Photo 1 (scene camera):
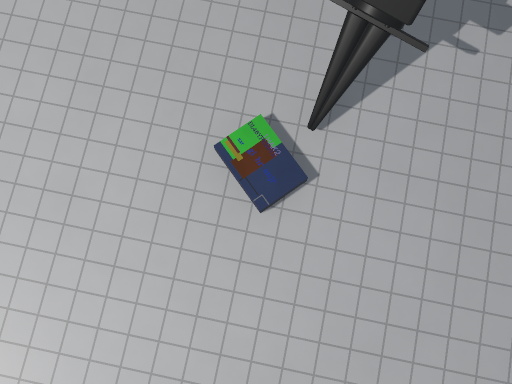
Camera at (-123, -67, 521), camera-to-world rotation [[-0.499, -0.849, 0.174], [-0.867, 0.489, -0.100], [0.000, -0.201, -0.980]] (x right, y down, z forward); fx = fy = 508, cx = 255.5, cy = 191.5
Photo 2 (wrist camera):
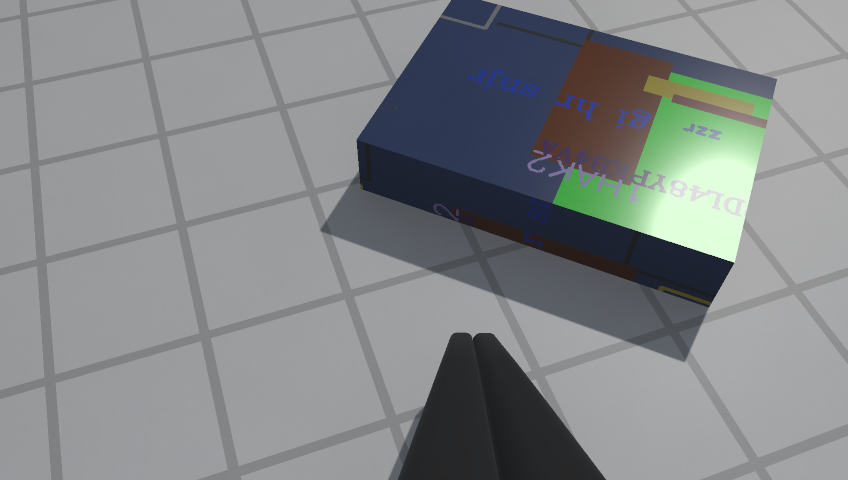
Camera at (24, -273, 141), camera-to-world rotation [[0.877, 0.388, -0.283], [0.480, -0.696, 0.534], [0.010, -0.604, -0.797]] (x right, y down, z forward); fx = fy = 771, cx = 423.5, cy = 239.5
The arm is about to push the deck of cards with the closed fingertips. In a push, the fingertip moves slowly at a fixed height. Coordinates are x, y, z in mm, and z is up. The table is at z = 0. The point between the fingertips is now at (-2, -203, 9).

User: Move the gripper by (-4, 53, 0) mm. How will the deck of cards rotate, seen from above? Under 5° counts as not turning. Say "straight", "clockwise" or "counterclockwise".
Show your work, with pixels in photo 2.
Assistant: The push goes from (472, 349) to (556, 166).
In photo 2, it goes mostly up.
The center of mass is at (569, 133).
The push's line passes through the center of mass.
Pushing up, through the center of mass, slides it with almost no turn.
Answer: straight
